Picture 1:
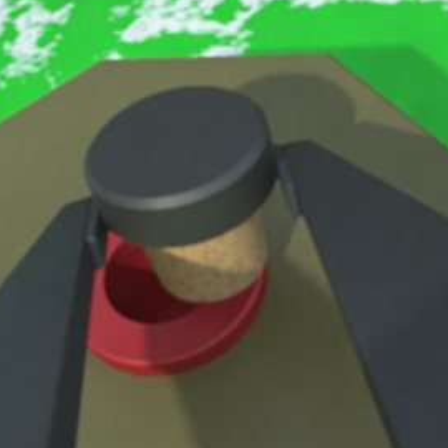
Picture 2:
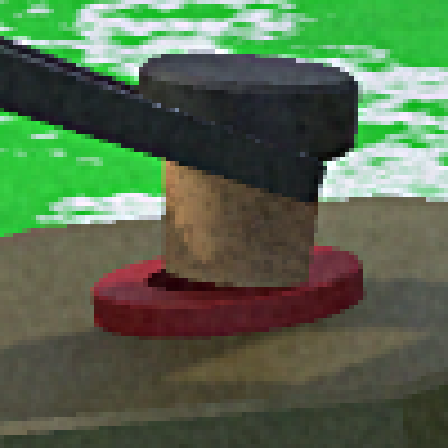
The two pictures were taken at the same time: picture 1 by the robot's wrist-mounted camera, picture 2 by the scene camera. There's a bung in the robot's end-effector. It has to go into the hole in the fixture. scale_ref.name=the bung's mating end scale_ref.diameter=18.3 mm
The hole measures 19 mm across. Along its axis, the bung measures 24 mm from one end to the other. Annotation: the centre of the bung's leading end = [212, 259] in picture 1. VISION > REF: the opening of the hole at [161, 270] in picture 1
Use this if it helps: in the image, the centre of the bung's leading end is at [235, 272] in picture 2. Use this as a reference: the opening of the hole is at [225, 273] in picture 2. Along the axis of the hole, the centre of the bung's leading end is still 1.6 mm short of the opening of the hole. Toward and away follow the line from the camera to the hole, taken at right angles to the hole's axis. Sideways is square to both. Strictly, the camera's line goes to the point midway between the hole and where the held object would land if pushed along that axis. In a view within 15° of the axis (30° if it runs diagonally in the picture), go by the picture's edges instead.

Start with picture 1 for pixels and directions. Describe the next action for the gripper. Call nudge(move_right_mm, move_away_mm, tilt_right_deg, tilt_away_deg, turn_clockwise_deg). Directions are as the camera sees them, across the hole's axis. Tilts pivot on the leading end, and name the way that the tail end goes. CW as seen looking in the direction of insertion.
nudge(-7.6, 3.6, -4, -9, 0)
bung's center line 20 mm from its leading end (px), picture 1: [179, 158]
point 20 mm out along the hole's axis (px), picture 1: [120, 191]
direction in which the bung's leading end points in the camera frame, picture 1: [0.25, 0.75, 0.61]
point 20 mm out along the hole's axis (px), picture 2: [208, 103]
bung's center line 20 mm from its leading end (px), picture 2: [248, 99]
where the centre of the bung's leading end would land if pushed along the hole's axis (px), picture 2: [237, 286]
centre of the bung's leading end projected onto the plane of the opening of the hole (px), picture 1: [214, 265]
